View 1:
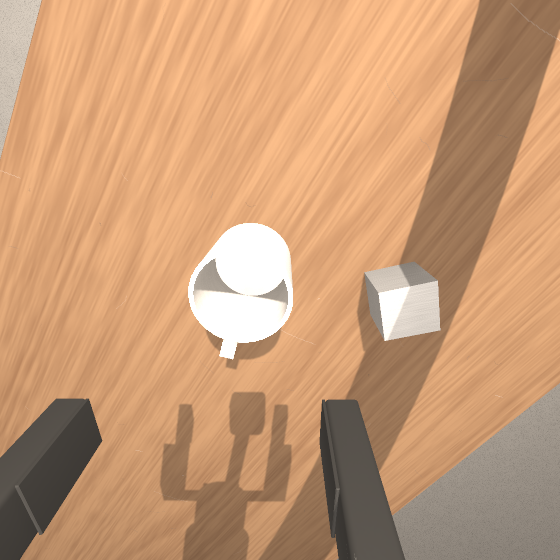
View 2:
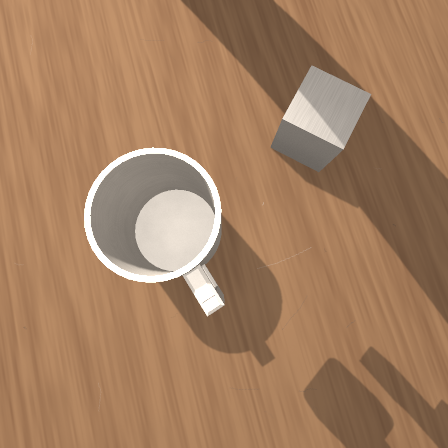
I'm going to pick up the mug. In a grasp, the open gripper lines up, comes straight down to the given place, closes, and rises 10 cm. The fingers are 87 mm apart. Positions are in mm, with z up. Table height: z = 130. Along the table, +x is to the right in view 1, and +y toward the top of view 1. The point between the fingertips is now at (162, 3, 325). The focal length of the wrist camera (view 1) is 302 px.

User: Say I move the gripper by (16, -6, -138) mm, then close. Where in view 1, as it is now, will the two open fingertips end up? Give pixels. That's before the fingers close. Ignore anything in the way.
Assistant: (214, 289) and (320, 289)

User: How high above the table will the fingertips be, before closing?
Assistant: 58 mm

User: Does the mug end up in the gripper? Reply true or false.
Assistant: false

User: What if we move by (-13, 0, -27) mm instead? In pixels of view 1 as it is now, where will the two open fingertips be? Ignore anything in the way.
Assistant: (101, 373) and (285, 374)

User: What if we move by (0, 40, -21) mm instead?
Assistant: (102, 303) and (319, 303)

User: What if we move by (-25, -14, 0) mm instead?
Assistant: (43, 445) and (257, 446)

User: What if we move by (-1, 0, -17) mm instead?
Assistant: (116, 389) and (314, 389)

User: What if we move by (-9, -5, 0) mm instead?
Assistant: (77, 430) and (297, 431)

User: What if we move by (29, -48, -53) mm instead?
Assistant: (211, 408) and (354, 409)

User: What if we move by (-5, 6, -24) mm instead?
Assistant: (112, 368) and (304, 369)
